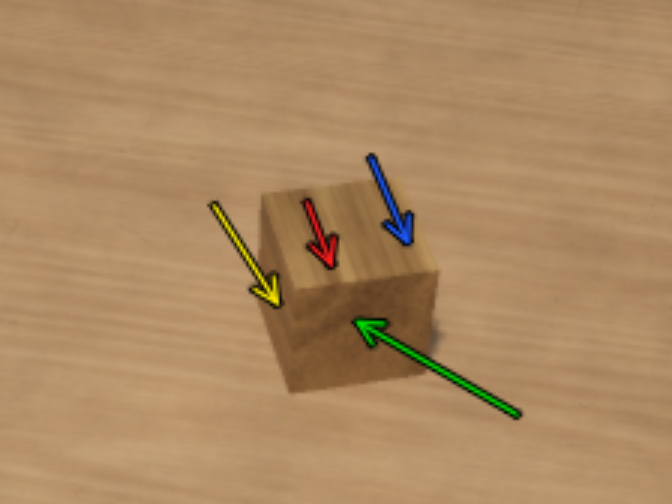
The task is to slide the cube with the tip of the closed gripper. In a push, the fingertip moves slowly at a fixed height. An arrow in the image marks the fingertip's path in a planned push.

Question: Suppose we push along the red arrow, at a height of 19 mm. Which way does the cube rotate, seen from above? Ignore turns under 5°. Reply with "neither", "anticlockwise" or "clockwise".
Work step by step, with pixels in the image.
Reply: The push goes from (306, 201) to (330, 263).
In the image, it goes mostly down.
The center of mass is at (343, 285). Projected to the push's height, it's at (342, 297).
The push's line passes through the center of mass.
Pushing down, through the center of mass, slides it with almost no turn.
Answer: neither
